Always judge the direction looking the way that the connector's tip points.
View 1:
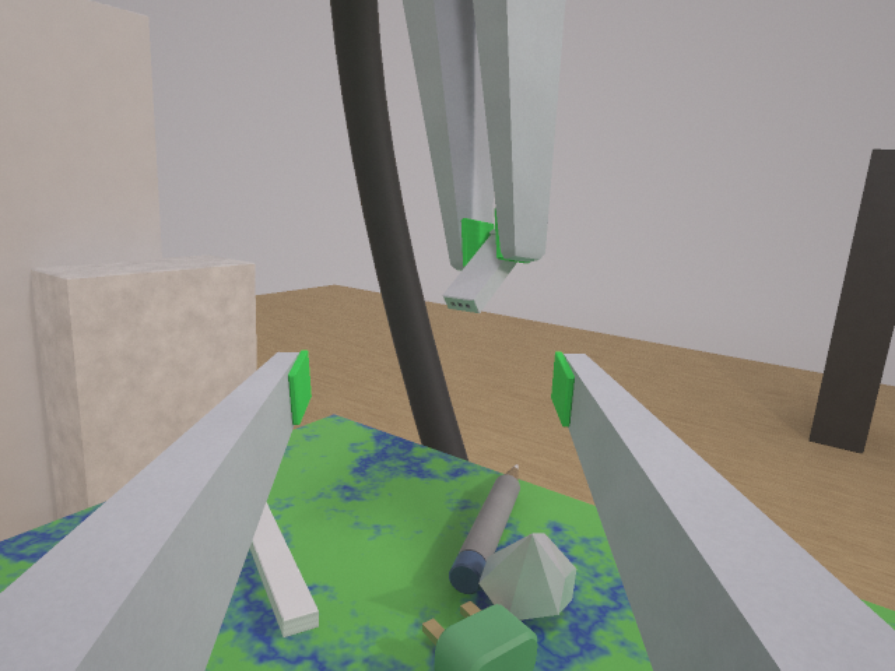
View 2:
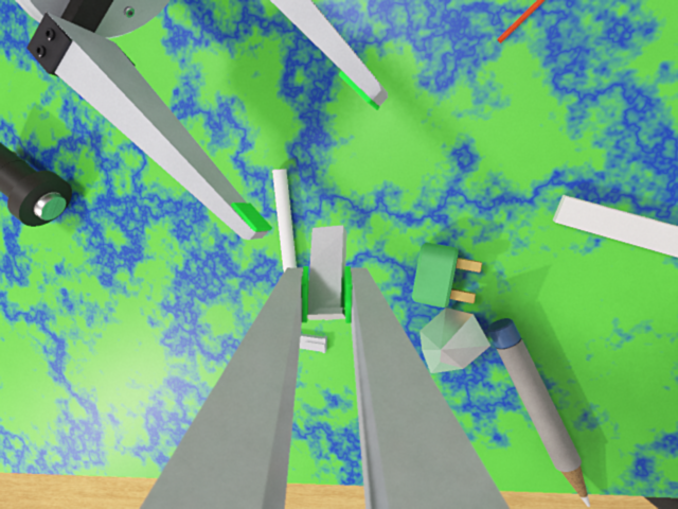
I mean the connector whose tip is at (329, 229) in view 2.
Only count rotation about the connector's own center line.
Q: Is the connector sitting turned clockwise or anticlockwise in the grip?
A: Anticlockwise

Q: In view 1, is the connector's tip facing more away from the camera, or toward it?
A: Toward

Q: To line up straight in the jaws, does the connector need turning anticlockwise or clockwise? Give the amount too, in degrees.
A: Clockwise, 16.5 degrees

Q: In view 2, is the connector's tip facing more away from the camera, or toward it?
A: Away
